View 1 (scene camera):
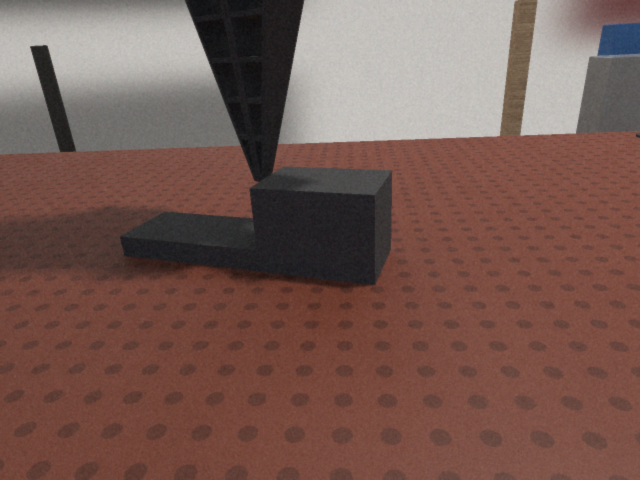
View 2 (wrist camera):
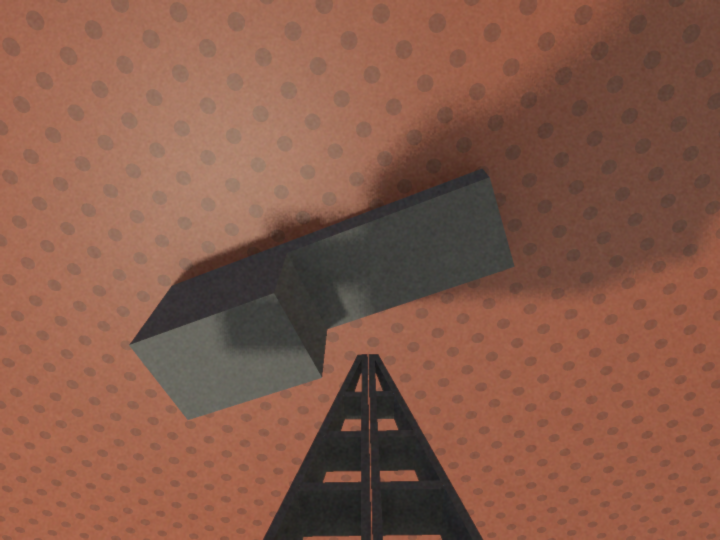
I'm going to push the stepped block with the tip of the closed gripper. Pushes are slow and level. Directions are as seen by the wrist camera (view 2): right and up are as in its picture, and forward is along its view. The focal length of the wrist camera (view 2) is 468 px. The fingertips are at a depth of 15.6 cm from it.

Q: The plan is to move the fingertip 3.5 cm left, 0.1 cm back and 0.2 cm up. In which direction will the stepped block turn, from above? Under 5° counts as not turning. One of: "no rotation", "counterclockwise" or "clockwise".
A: clockwise

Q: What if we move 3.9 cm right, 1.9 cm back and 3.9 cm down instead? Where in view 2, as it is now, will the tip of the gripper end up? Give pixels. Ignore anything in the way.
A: (500, 503)

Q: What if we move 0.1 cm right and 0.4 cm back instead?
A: (371, 362)

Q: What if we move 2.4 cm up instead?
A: (368, 286)
